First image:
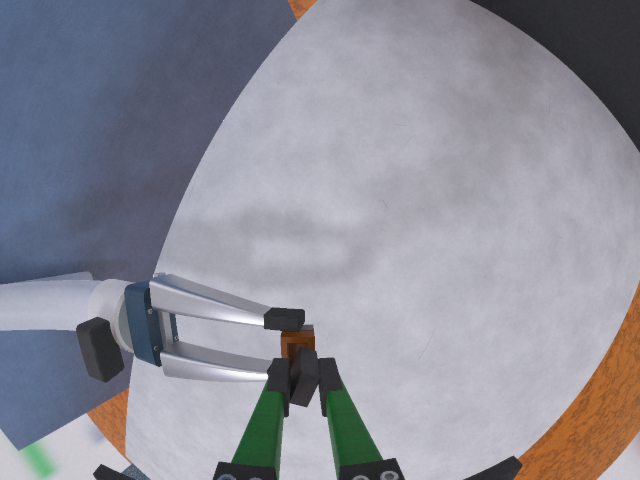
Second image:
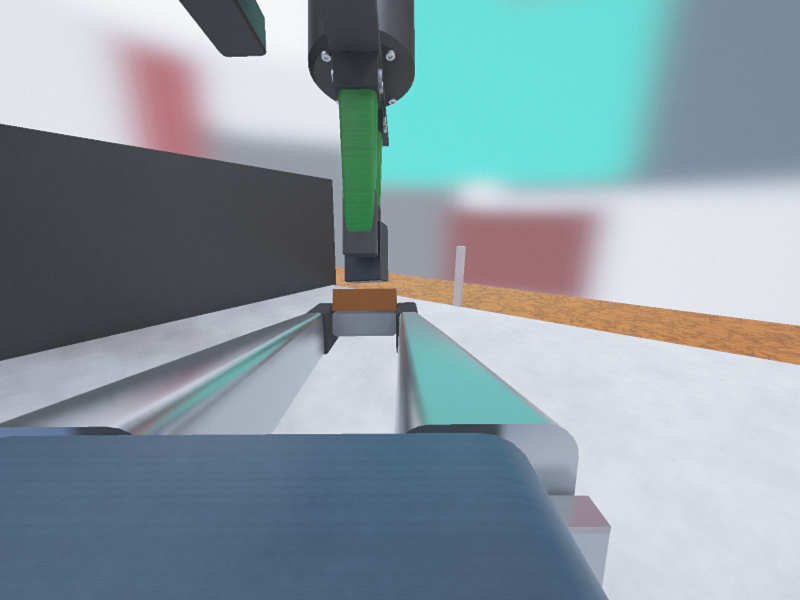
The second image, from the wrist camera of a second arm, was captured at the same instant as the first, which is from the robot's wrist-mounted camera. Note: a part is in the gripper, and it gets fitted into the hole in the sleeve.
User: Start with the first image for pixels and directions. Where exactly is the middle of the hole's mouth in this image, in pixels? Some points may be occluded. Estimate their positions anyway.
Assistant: [298, 359]
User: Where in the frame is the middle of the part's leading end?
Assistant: [302, 362]
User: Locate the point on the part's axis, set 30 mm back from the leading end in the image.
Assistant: [304, 389]
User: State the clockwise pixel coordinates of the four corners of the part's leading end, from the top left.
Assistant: [300, 346], [315, 351], [304, 377], [290, 373]
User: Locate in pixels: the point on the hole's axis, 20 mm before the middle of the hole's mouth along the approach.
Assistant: [297, 375]
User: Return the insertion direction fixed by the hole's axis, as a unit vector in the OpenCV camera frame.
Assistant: [-0.07, -0.02, 1.00]
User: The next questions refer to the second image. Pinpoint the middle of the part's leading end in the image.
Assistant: [366, 281]
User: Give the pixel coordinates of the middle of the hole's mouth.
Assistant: [366, 289]
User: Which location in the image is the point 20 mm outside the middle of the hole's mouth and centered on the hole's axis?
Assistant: [366, 252]
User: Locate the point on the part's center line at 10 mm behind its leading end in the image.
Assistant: [366, 263]
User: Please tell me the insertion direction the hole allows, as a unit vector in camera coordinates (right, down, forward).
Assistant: [0.01, 1.00, -0.02]
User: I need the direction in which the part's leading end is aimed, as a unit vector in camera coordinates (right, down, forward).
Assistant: [0.01, 1.00, -0.05]
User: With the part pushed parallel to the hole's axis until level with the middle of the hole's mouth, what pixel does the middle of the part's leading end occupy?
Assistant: [366, 290]
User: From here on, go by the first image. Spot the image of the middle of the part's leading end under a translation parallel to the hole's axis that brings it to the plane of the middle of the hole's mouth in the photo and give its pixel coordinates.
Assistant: [302, 359]
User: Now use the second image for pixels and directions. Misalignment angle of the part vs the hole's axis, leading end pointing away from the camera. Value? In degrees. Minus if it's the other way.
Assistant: -1.5
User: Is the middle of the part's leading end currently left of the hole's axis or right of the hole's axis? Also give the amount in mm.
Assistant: 0 mm
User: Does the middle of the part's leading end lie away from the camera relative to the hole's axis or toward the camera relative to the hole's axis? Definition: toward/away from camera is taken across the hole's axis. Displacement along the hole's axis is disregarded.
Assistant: away
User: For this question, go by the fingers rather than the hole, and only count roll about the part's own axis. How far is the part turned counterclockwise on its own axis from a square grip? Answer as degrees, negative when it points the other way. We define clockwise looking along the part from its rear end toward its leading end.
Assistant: -20.1
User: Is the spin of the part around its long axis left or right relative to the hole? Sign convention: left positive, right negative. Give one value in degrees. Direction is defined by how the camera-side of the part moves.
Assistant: 20.1
